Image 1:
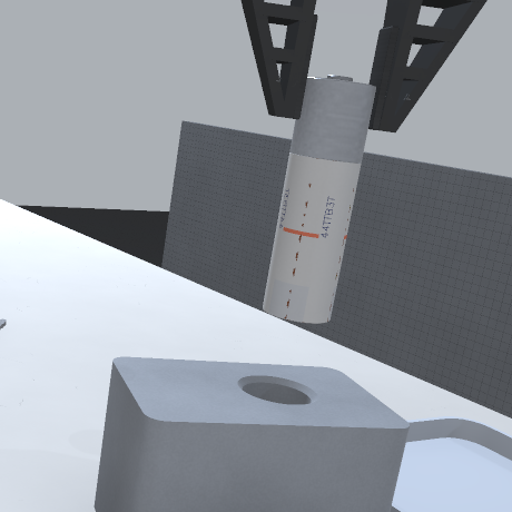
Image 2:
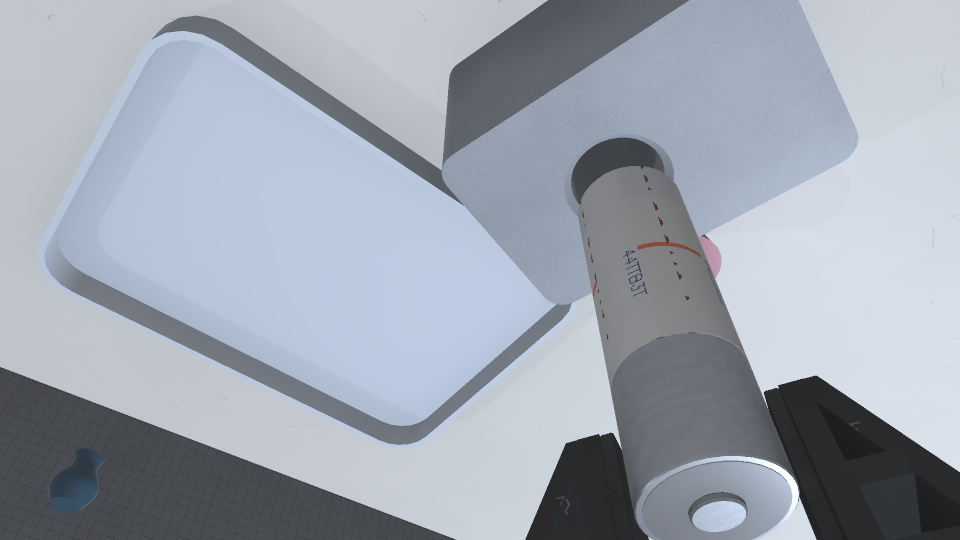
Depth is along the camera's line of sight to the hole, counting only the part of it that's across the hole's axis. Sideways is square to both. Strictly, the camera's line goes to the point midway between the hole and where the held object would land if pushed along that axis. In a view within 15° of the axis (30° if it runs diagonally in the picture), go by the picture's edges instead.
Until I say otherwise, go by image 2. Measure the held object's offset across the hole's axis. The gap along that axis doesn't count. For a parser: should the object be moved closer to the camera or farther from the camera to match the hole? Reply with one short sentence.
It should be moved farther from the camera.

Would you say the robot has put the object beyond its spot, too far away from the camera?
No

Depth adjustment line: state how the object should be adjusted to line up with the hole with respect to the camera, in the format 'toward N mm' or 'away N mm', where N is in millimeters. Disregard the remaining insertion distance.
away 11.8 mm
